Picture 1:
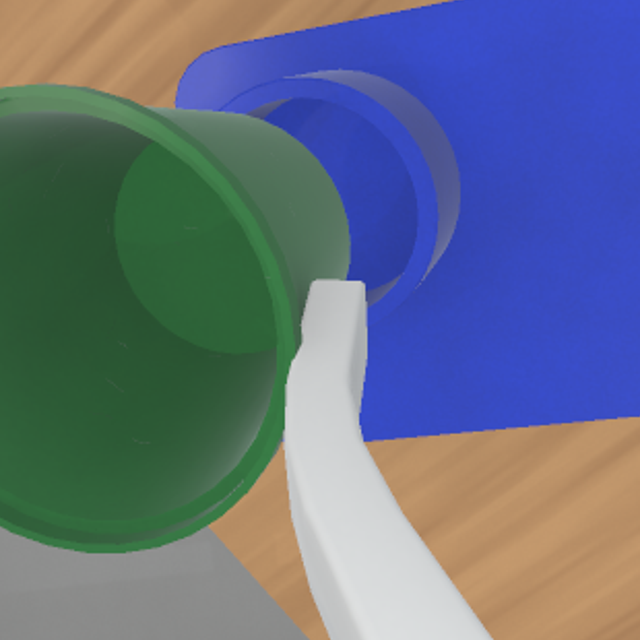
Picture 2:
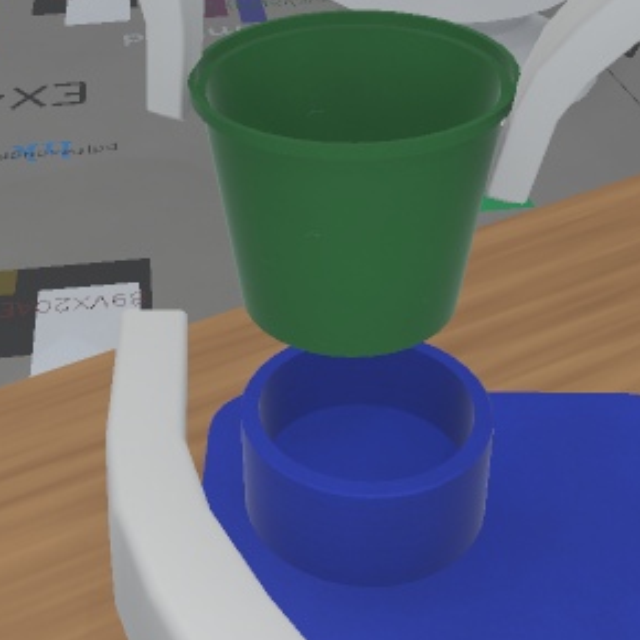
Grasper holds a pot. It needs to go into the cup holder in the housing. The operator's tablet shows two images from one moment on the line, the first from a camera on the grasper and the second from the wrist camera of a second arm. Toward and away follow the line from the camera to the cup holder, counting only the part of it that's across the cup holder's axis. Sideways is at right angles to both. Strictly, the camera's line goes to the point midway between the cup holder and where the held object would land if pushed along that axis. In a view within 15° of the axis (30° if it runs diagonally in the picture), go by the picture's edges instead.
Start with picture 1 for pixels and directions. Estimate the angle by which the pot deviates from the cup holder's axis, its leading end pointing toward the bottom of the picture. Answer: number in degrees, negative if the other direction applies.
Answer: 0.0

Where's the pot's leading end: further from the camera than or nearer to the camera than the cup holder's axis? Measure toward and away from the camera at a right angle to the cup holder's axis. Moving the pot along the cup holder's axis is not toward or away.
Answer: Further

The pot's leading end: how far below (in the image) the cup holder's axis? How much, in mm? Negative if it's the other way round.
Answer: -2.6
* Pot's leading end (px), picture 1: (228, 238)
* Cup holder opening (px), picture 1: (306, 212)
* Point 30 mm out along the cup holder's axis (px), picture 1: (229, 260)
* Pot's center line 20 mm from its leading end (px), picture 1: (156, 278)
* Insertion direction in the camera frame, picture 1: [0.18, -0.22, 0.96]
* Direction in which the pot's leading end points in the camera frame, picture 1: [0.18, -0.22, 0.96]
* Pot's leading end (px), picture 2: (348, 290)
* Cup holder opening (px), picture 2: (365, 405)
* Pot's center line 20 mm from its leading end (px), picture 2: (350, 183)
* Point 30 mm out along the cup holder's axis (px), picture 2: (368, 259)
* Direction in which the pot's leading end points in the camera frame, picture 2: [0.06, 0.84, 0.54]
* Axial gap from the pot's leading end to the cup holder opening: 23.0 mm
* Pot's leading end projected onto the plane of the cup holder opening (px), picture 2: (347, 399)
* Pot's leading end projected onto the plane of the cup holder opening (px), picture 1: (287, 205)
